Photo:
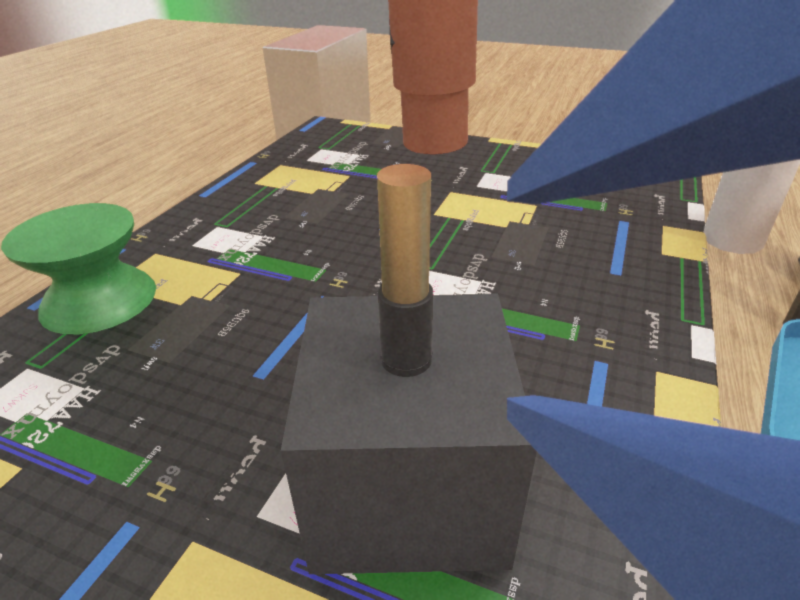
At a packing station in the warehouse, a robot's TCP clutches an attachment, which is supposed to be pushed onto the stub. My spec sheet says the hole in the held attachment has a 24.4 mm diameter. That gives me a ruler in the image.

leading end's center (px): [435, 141]
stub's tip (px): [404, 174]
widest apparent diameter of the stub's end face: 54 px
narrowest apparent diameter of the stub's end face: 22 px
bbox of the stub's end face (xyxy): [377, 164, 431, 186]
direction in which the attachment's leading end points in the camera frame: [0.06, 0.79, 0.61]
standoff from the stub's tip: 10.9 mm
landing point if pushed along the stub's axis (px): [434, 166]

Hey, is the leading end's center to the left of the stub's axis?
no

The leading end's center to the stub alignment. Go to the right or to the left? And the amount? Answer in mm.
left, 12.9 mm

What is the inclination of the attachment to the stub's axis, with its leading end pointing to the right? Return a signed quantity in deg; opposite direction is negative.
2

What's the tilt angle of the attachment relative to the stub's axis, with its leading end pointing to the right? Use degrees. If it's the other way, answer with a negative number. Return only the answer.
2

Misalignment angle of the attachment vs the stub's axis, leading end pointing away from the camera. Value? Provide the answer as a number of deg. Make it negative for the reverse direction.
1

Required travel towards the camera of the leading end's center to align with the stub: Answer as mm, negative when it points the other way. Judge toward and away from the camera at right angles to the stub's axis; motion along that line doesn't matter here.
8.5
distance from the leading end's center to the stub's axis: 15.5 mm
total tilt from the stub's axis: 2°
